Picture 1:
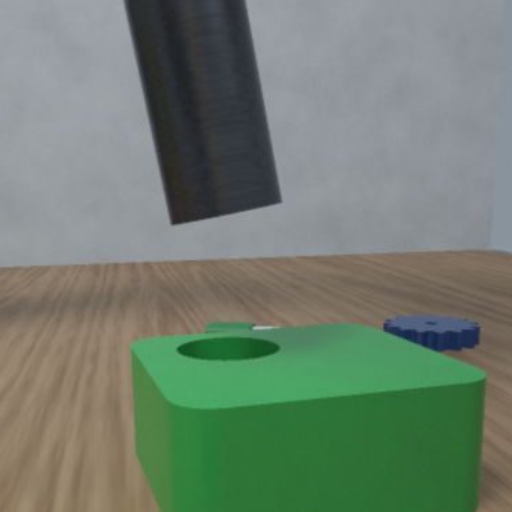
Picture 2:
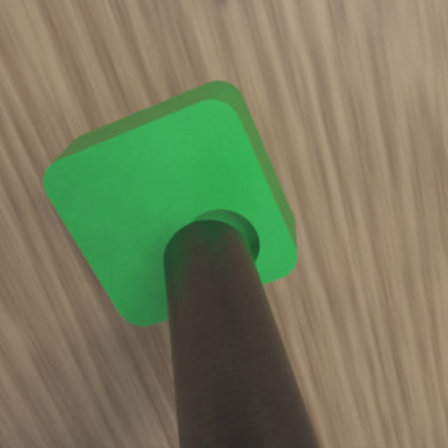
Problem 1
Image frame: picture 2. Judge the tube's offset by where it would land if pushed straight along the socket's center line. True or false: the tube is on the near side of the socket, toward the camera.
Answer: True

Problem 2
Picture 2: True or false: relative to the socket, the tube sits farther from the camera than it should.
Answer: False

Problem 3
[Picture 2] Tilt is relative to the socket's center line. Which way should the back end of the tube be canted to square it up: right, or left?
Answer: It should be canted left.

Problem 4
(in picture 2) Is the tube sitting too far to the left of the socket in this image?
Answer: Yes

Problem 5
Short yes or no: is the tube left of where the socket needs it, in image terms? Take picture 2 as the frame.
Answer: Yes
